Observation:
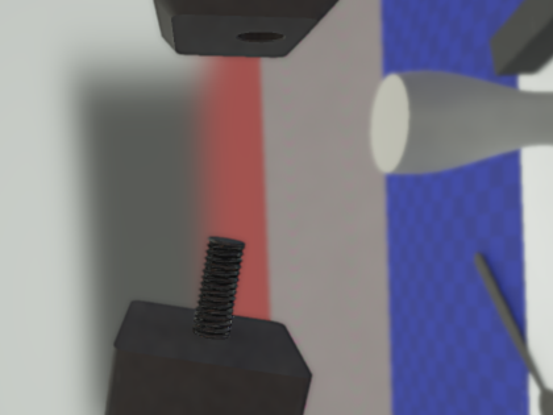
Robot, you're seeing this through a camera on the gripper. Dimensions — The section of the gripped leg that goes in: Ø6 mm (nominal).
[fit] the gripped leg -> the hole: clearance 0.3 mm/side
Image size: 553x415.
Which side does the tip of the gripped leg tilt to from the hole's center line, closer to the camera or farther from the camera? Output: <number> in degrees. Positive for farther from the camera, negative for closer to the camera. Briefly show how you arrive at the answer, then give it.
If it were straight, the gripped leg would be seen about 97° from end-on
It's seen about 97° from end-on
Its tail end leans 97 - 97 = 0°
Answer: 0

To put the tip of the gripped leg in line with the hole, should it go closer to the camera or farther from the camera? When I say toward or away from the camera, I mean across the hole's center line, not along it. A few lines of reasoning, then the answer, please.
Tip at [226, 239], hole at [260, 37]
Gap along the axis ≈ 27.9 mm
Pushed straight in, it lands at [235, 31]
Its miss has a component of 5.7 px closer to the camera
Scale that way ≈ 1.58 px/mm
Offset = 5.7 / 1.58 = 3.6 mm
Answer: farther

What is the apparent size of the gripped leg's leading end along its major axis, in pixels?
40 px

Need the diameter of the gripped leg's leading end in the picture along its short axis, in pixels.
5 px

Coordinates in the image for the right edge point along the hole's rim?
[284, 37]

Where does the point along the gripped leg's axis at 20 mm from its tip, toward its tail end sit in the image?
[204, 368]

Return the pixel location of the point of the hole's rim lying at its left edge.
[237, 37]

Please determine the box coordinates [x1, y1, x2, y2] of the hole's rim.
[237, 32, 284, 42]

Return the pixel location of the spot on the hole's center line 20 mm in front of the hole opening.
[253, 183]
